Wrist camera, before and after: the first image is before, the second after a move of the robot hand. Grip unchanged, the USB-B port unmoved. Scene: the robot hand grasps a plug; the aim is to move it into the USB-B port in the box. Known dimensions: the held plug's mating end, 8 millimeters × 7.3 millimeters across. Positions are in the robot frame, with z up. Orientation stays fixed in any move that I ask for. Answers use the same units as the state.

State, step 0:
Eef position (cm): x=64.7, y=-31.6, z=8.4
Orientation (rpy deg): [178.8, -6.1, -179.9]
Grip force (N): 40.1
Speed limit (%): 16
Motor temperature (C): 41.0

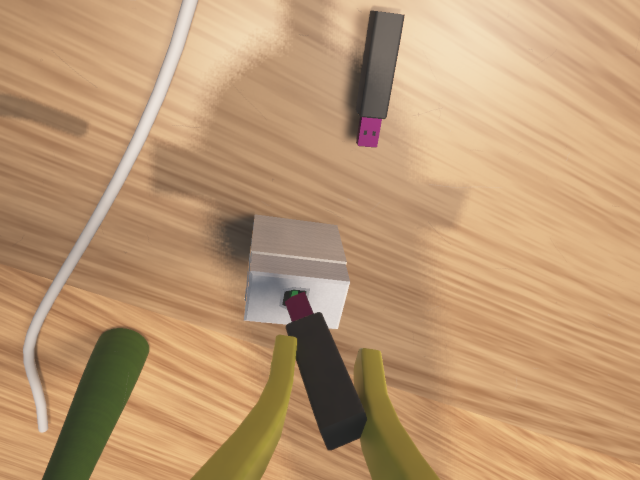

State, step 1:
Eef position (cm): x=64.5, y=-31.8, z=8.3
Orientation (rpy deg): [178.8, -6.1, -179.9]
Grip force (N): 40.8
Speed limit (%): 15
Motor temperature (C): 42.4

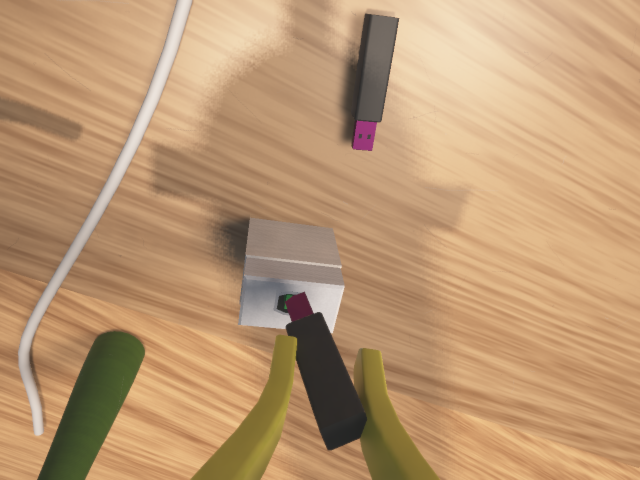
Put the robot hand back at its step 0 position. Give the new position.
x=64.7, y=-31.6, z=8.4
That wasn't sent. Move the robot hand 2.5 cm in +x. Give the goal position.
x=67.0, y=-31.8, z=8.3
